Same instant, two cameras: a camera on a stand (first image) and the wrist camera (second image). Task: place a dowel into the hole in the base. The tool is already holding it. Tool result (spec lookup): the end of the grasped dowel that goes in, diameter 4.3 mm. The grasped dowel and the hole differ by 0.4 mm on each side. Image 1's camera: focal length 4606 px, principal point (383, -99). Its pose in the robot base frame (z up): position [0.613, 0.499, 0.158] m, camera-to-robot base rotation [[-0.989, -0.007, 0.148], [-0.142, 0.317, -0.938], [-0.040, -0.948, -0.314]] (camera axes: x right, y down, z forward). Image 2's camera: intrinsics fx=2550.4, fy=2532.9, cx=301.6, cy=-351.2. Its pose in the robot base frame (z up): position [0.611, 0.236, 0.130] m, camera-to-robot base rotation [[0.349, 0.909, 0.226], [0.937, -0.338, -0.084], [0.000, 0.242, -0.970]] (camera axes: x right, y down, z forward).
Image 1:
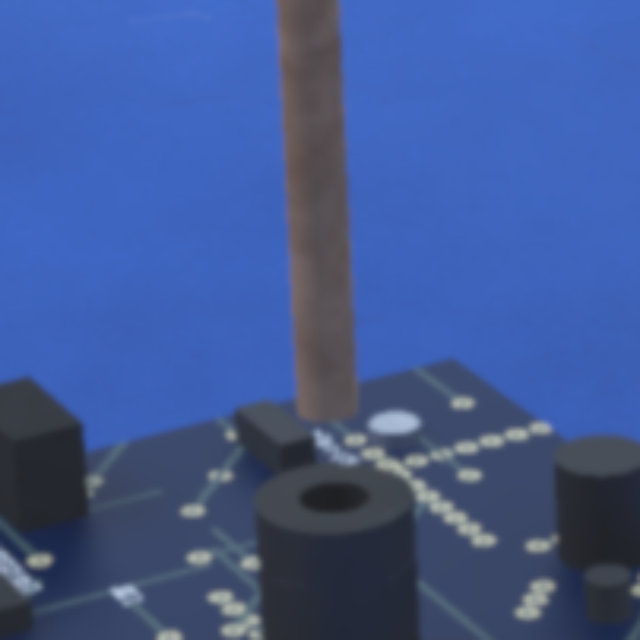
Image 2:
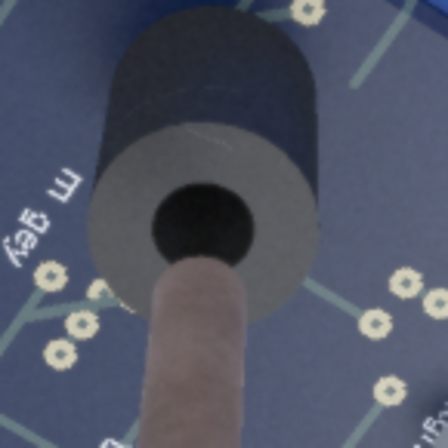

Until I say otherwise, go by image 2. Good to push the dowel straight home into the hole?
Yes. It's lined up and straight, so guide it straight in.
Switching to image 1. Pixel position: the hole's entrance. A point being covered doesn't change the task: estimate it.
(334, 497)
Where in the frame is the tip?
(327, 409)
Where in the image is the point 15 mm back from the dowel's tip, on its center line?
(318, 208)
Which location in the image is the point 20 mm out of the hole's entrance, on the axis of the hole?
(321, 231)
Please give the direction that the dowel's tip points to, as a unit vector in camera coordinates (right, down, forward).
[0.04, 0.95, 0.32]
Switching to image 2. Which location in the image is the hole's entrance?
(203, 229)
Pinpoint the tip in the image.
(199, 299)
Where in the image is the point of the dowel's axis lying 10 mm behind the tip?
(191, 415)
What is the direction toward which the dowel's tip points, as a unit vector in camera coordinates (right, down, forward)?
[0.00, -0.24, 0.97]
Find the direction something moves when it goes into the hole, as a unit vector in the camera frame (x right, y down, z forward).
[0.00, -0.24, 0.97]
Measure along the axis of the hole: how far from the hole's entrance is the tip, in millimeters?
6.7 mm
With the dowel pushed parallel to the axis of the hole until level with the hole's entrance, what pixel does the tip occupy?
(205, 231)
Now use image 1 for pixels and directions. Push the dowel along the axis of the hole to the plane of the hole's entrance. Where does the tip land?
(332, 497)
